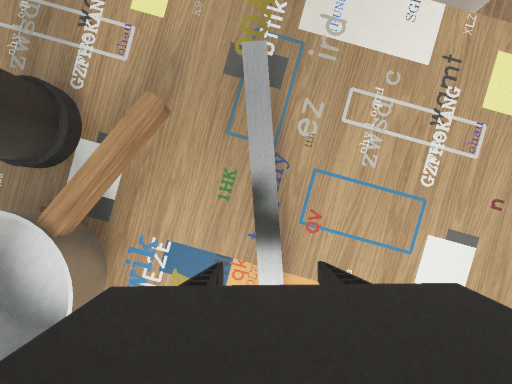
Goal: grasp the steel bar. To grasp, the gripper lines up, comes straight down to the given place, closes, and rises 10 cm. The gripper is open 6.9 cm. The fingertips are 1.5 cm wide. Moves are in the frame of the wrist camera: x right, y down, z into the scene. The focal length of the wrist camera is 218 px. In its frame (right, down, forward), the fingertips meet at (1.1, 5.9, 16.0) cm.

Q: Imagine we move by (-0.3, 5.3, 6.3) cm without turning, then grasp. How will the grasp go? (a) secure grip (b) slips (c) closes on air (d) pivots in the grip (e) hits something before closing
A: d

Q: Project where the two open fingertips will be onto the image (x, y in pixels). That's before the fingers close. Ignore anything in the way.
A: (229, 301) and (297, 301)
